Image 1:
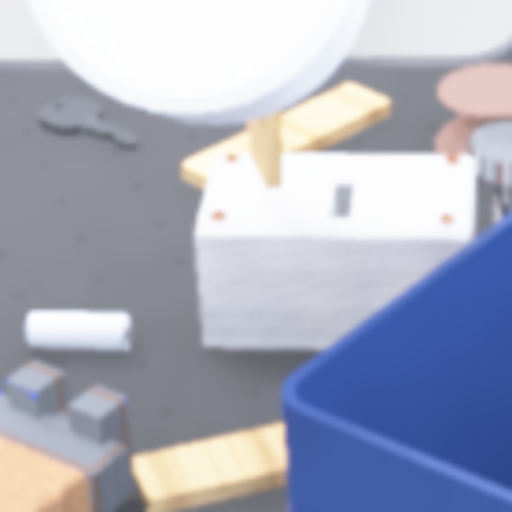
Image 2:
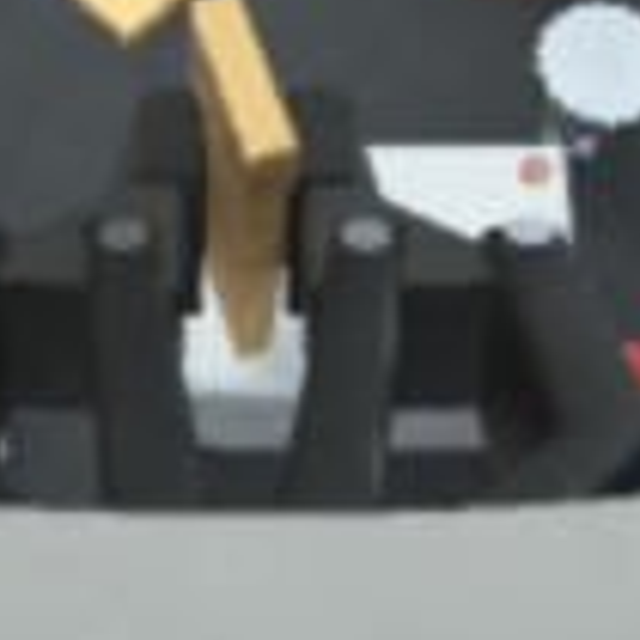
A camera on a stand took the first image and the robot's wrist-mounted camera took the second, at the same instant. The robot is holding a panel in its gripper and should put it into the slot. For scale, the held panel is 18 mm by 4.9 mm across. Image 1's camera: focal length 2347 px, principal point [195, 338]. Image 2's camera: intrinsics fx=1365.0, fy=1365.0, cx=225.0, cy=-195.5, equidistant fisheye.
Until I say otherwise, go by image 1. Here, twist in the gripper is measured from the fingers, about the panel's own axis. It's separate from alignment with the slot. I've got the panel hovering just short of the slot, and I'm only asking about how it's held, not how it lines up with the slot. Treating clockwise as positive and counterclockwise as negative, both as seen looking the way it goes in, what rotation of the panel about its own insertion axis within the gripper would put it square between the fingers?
19.0°
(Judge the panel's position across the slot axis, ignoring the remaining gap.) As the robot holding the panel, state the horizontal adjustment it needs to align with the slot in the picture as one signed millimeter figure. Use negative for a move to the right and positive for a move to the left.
-19.3 mm
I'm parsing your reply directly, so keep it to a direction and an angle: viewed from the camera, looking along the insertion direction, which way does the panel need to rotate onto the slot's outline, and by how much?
clockwise 20.4°
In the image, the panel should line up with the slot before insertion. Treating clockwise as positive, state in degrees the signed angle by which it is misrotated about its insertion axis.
-20.4°
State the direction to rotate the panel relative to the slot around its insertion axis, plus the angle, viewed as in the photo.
clockwise, 20.4°
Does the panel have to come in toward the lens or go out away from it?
out
